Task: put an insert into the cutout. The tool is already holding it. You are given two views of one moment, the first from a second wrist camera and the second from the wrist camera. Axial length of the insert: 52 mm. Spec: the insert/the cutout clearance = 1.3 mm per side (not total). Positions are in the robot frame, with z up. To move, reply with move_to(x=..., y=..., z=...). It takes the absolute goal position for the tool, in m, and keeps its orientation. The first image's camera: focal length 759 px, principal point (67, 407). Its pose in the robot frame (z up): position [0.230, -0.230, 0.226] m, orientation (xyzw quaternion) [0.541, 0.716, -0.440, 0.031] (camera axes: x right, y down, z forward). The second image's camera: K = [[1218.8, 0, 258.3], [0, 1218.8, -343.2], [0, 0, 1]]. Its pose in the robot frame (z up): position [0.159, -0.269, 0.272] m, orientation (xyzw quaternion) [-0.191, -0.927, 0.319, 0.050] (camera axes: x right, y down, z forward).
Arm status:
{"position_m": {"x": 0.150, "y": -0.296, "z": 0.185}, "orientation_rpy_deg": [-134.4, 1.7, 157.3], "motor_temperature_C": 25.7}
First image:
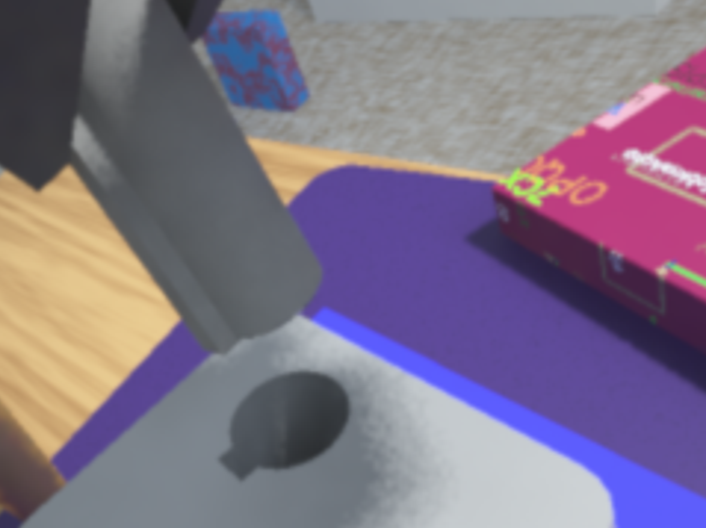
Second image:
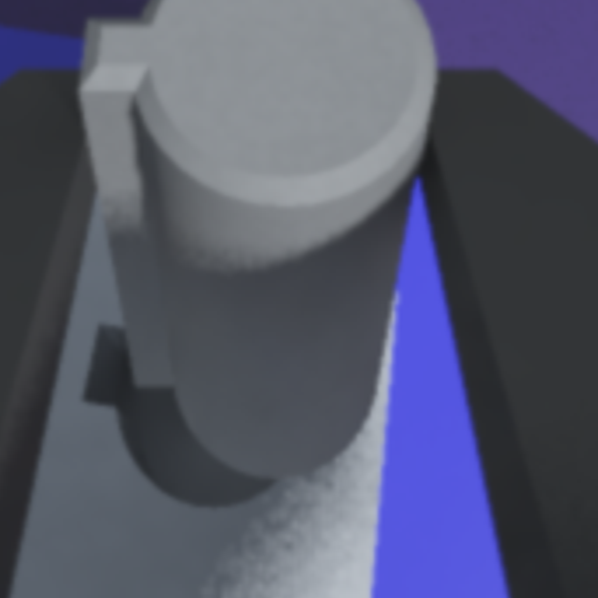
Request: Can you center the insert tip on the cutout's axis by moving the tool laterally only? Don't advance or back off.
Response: move_to(x=0.156, y=-0.299, z=0.185)
